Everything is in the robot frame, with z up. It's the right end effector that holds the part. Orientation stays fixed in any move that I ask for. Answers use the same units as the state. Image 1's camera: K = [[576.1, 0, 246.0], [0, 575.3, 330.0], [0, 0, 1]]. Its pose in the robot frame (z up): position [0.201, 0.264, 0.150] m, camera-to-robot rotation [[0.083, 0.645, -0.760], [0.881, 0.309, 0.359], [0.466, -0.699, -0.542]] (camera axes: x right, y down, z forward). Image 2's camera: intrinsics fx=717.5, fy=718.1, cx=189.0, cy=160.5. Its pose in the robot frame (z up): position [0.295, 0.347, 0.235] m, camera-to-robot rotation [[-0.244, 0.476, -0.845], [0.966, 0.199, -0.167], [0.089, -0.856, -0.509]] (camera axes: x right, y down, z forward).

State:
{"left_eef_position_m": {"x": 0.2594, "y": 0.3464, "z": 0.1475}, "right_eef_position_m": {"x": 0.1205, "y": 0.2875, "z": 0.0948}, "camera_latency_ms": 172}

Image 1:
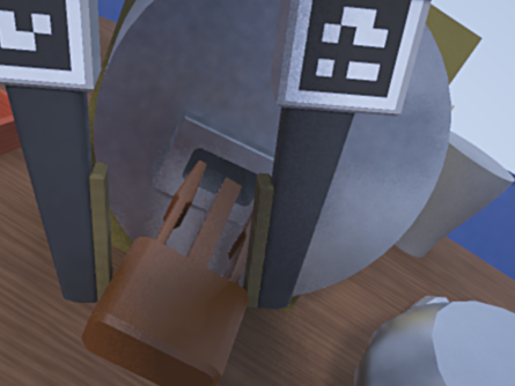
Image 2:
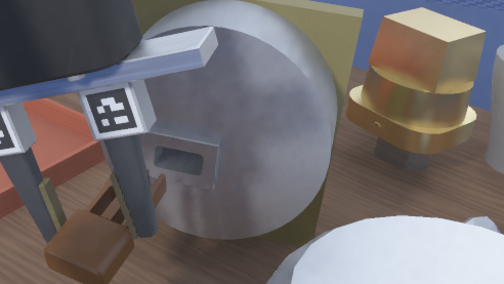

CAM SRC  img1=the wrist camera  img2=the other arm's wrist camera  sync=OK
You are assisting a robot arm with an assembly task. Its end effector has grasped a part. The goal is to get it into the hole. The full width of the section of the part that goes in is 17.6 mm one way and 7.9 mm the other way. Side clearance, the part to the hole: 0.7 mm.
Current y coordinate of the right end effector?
0.2875 m
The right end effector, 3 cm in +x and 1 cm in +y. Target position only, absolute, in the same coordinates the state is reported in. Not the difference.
{"x": 0.1505, "y": 0.2975, "z": 0.0948}
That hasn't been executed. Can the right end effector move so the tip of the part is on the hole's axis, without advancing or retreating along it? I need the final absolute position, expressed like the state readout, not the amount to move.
{"x": 0.1205, "y": 0.2924, "z": 0.0865}
